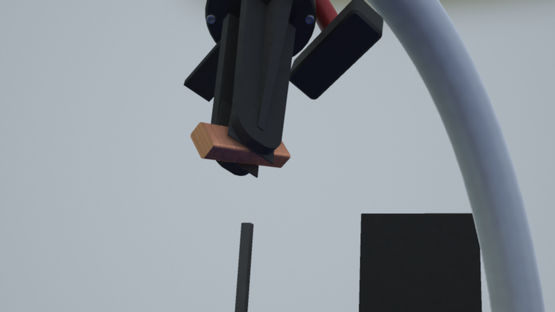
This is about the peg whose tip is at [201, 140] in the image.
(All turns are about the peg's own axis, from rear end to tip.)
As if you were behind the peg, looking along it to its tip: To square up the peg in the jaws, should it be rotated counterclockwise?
Yes
